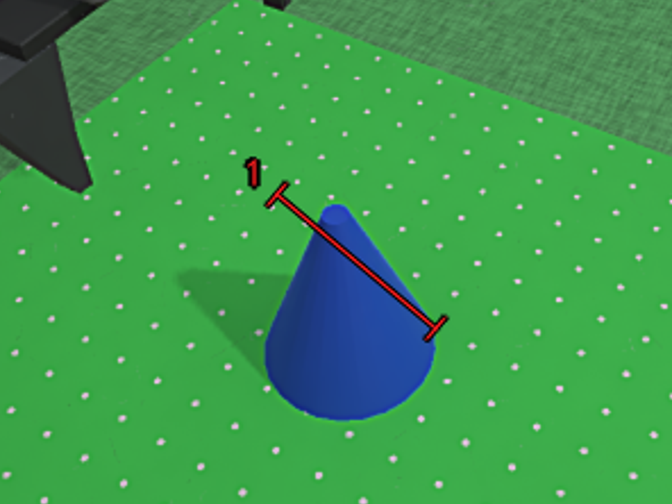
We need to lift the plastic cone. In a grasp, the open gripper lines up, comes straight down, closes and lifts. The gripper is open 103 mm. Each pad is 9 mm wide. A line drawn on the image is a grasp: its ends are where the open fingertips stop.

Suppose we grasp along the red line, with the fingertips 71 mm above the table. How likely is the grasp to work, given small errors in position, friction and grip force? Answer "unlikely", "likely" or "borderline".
likely
